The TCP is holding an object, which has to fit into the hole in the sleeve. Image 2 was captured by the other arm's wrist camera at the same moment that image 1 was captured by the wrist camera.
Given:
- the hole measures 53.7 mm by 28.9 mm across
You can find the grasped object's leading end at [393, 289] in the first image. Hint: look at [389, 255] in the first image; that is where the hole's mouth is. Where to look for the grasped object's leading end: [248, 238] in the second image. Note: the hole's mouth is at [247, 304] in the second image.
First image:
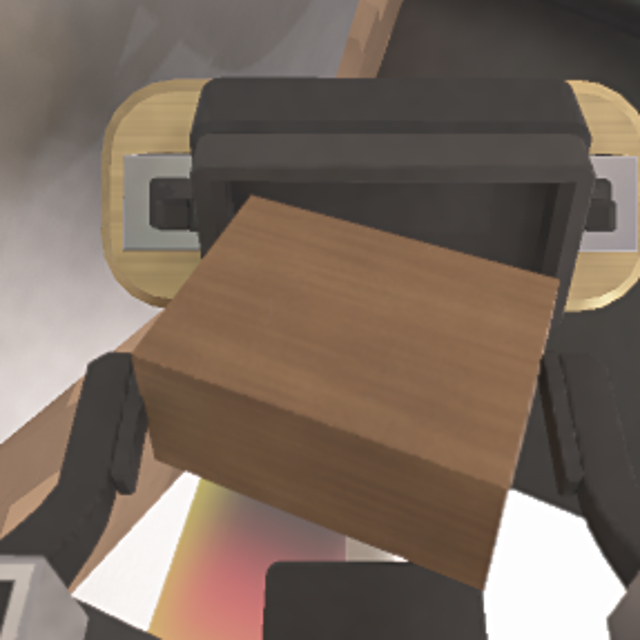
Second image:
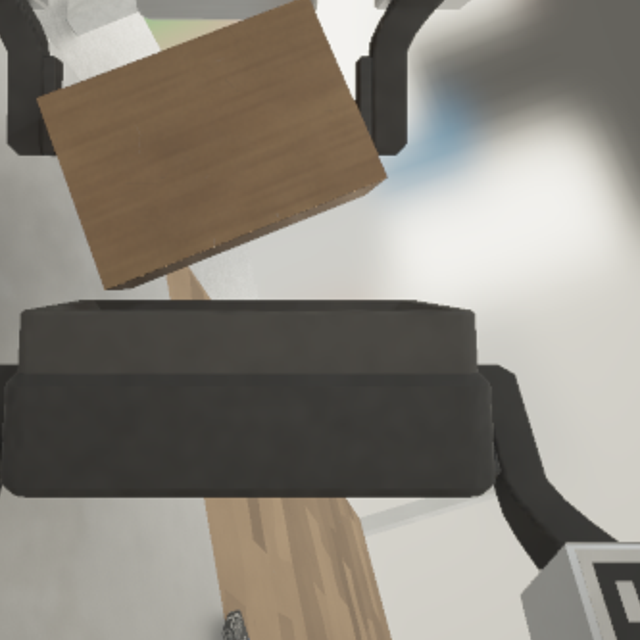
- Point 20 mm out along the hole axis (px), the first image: [394, 353]
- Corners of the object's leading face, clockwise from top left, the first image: [251, 195], [560, 279], [536, 384], [259, 296]
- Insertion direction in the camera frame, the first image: [0.00, -0.60, 0.80]
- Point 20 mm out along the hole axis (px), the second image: [247, 183]
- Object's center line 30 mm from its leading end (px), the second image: [186, 82]
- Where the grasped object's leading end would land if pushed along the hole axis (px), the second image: [248, 303]
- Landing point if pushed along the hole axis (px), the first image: [390, 238]
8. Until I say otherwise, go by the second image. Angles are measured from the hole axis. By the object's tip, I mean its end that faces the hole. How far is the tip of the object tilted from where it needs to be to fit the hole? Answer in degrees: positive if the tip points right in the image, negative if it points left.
+22°
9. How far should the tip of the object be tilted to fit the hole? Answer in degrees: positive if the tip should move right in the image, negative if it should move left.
-22°
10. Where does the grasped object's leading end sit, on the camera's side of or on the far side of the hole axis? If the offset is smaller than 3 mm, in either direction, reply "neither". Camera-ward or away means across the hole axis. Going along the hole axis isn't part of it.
Far side
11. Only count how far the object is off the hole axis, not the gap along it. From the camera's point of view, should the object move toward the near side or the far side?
Toward the near side.
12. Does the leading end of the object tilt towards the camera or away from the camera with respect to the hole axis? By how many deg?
Towards, 1 degree
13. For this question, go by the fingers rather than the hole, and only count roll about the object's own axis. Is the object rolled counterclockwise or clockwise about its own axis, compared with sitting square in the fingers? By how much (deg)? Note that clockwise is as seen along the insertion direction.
0 degrees
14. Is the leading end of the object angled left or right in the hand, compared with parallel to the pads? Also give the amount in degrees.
Right, 22 degrees
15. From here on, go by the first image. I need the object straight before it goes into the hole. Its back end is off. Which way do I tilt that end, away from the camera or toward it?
Away from the camera.
